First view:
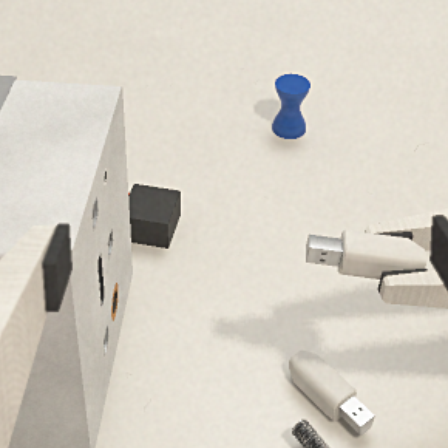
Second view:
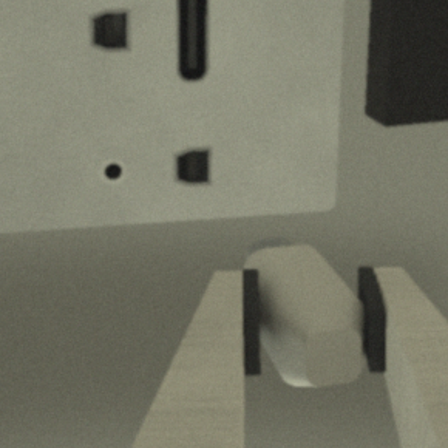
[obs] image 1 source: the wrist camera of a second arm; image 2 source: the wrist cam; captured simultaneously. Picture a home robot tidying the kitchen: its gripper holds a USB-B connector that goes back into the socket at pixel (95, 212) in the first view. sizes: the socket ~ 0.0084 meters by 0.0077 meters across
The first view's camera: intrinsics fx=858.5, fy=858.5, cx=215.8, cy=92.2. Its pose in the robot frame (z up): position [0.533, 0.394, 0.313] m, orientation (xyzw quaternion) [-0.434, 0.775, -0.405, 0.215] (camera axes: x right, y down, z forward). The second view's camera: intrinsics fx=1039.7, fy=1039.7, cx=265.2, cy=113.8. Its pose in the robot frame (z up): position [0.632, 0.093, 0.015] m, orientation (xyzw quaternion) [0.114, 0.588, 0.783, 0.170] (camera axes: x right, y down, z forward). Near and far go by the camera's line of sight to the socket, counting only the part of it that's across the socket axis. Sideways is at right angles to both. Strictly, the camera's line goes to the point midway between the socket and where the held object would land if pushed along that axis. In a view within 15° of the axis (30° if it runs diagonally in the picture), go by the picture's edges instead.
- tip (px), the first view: (307, 247)
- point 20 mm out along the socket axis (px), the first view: (151, 216)
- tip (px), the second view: (266, 260)
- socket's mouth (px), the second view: (192, 167)
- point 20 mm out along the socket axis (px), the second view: (206, 195)
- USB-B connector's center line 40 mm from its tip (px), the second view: (330, 353)
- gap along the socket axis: 76 mm
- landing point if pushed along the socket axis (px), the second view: (195, 132)
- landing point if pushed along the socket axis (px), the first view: (96, 231)
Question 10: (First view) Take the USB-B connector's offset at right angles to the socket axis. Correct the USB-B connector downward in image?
No
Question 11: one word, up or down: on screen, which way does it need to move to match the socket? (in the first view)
up
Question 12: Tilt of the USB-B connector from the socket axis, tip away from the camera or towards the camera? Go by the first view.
towards
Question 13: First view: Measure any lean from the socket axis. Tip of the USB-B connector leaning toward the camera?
Yes
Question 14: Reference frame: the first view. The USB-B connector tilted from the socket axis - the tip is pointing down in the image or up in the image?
up
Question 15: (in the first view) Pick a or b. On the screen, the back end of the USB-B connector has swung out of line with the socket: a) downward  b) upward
a
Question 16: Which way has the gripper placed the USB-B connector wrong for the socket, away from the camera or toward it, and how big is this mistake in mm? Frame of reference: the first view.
Away from the camera, 6 mm.
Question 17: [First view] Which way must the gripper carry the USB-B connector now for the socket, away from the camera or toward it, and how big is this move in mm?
Toward the camera, 6 mm.
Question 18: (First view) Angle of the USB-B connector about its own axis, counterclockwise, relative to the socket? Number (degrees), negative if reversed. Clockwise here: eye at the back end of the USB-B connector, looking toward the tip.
2
